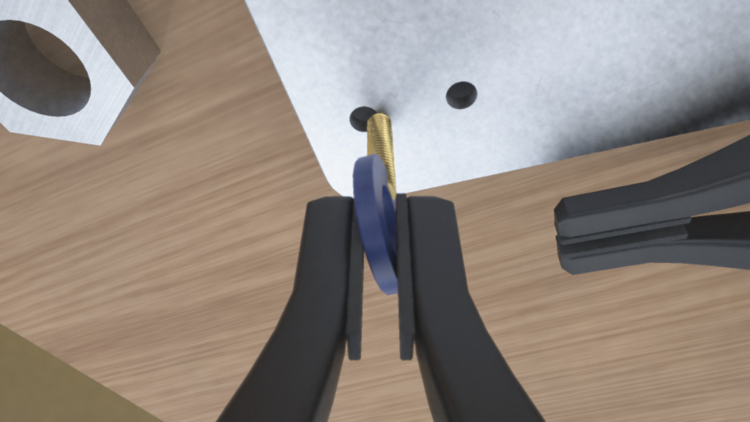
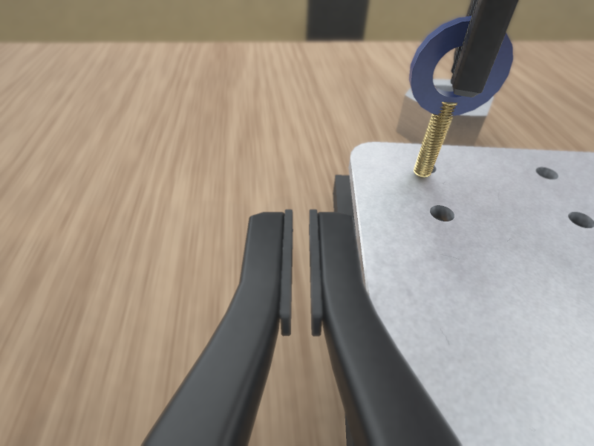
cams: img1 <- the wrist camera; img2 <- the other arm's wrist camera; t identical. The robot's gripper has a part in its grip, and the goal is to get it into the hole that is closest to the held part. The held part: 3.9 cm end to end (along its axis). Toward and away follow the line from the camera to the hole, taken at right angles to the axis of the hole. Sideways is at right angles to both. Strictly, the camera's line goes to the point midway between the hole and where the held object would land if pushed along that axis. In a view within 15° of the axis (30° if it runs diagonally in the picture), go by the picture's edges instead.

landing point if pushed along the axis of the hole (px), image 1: (379, 123)
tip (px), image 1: (379, 123)
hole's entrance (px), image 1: (364, 119)
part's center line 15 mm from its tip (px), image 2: (439, 123)
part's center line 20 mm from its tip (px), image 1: (381, 188)
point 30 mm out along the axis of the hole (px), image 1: (359, 228)
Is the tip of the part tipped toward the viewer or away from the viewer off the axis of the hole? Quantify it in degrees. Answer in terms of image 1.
1° away
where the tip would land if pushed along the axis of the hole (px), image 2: (421, 172)
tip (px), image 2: (422, 172)
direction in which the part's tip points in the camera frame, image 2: [-0.05, 0.70, 0.71]
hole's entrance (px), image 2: (425, 167)
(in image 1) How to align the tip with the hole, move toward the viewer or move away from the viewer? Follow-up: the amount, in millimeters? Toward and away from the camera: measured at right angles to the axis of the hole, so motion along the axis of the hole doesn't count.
0.7 mm toward
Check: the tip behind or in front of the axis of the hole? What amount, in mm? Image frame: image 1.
0.7 mm behind
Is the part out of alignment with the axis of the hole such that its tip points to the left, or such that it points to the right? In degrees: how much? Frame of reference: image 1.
1° left
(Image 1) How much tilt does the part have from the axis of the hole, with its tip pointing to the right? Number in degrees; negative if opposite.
-1
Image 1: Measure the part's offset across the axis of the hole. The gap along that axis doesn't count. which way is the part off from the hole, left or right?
right
